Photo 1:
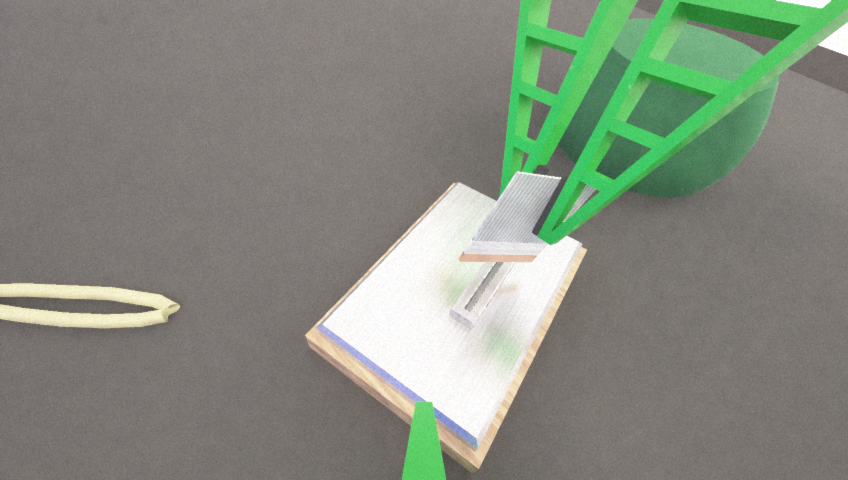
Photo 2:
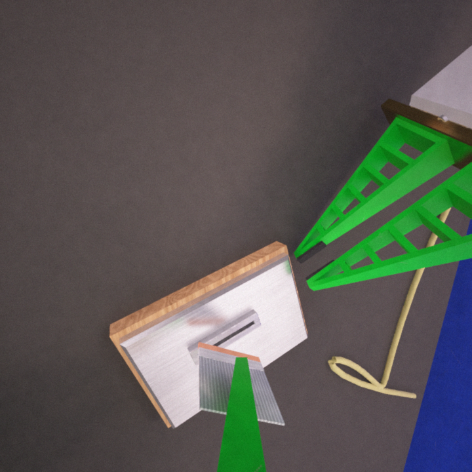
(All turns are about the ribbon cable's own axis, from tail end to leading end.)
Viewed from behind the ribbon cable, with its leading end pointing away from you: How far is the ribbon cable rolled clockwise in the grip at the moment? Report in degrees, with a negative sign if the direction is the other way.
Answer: 23

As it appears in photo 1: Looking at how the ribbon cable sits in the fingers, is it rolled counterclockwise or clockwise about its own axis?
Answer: clockwise
